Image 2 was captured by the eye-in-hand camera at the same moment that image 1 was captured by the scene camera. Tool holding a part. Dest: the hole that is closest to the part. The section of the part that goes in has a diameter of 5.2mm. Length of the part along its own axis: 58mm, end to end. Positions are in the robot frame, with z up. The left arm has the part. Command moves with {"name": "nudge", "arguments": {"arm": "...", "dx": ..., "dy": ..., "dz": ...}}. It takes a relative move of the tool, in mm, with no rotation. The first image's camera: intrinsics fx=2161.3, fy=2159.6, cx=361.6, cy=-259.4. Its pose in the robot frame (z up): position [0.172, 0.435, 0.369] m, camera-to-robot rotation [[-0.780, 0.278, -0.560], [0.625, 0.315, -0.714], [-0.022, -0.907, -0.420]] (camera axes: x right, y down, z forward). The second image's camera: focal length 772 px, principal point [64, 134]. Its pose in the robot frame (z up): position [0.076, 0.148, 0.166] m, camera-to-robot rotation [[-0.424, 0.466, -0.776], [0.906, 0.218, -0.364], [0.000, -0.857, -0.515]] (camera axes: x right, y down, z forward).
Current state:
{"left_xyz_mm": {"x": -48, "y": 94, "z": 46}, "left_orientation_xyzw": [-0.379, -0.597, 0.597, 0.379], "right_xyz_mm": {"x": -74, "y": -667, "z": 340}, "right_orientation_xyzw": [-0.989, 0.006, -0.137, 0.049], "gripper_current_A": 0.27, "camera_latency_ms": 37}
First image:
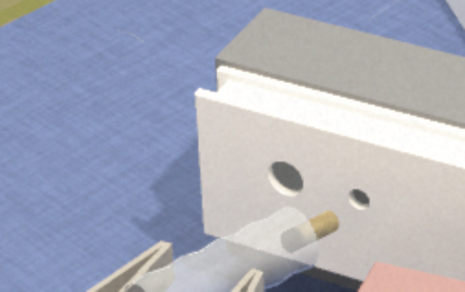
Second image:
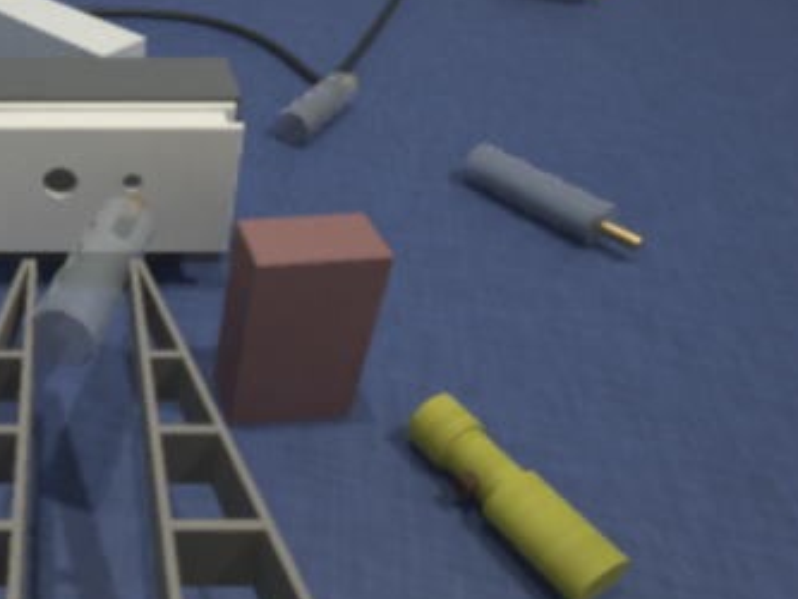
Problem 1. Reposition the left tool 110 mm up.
{"name": "nudge", "arguments": {"arm": "left", "dx": 0, "dy": 0, "dz": 110}}
